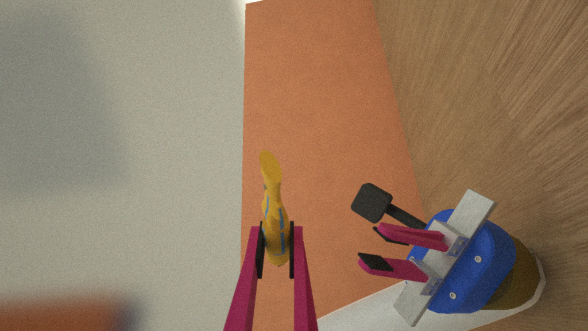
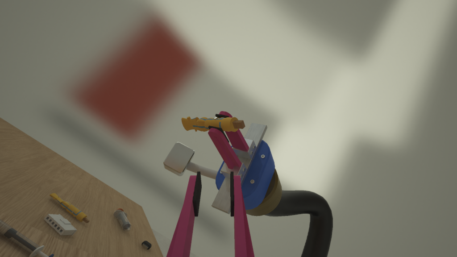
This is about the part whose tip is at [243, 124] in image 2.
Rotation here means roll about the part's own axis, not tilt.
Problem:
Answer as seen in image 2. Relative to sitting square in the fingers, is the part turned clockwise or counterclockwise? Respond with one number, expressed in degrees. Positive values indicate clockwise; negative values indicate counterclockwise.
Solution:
22.3
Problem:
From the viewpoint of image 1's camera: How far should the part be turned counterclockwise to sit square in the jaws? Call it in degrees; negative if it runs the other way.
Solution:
-22.3
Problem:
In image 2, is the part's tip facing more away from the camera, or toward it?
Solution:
Toward
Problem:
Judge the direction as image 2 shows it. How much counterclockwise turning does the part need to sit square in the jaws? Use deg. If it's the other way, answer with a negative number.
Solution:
22.3
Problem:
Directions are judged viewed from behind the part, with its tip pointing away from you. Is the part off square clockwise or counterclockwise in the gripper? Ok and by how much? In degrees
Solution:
Counterclockwise, 22.3 degrees
